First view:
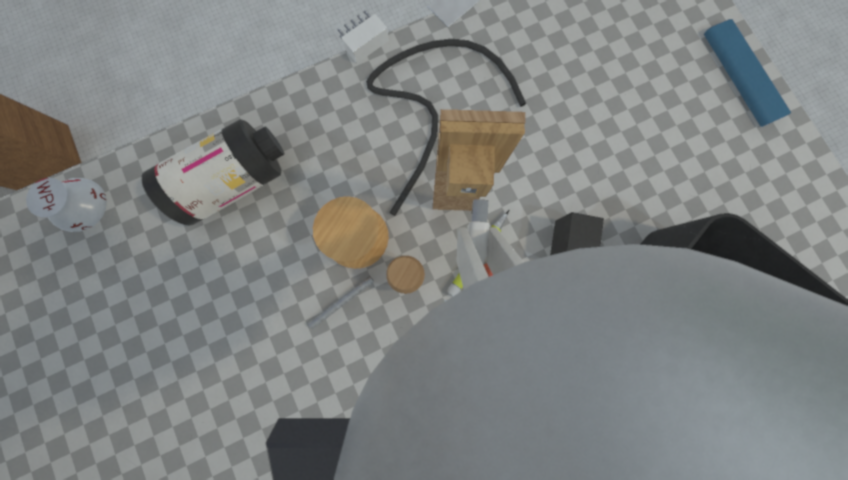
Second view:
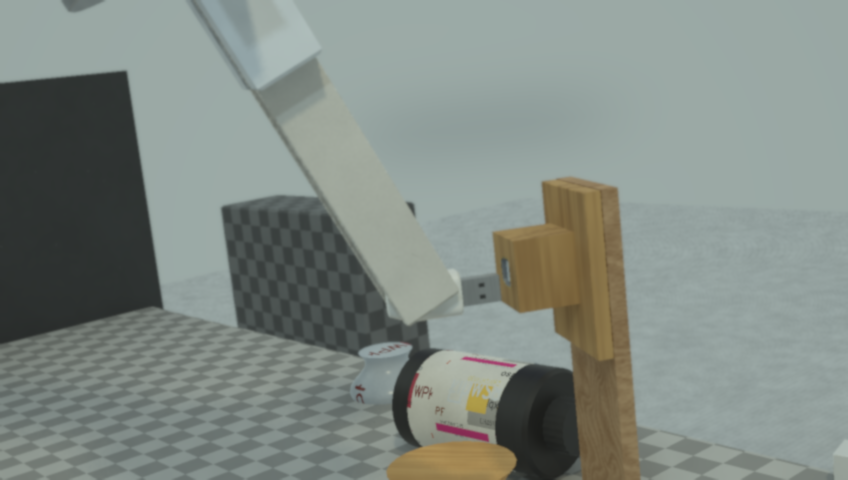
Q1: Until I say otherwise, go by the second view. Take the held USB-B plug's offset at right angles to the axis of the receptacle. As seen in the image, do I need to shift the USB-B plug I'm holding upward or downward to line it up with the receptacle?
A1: upward
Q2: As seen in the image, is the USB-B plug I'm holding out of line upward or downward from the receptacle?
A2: downward
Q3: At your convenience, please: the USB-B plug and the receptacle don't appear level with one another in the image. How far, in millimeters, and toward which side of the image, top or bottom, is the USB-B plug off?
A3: Toward the bottom, 3.9 mm
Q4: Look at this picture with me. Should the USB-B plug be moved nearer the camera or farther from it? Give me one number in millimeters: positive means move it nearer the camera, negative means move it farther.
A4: -5.6 mm
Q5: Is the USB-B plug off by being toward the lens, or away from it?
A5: Toward the lens, 5.6 mm.
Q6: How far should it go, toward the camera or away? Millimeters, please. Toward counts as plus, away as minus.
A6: -5.6 mm
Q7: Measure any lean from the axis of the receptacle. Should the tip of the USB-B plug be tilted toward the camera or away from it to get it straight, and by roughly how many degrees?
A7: Away from the camera, 3.9°
